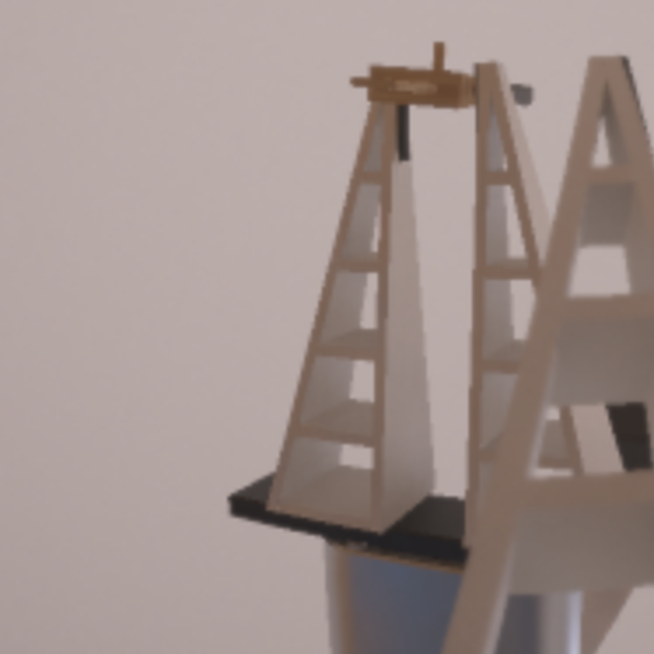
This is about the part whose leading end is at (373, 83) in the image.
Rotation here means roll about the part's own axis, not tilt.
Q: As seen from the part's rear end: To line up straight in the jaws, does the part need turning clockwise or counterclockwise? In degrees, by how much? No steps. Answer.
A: Clockwise, 6°
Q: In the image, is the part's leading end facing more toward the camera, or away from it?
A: Toward
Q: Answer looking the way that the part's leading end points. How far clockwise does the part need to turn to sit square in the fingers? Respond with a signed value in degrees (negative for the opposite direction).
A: 6
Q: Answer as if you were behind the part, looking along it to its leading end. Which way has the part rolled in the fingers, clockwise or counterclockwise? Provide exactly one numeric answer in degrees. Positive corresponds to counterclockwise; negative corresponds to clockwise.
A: 6
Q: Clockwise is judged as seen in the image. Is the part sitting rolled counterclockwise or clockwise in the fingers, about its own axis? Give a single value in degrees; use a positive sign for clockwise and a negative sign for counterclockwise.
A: 6
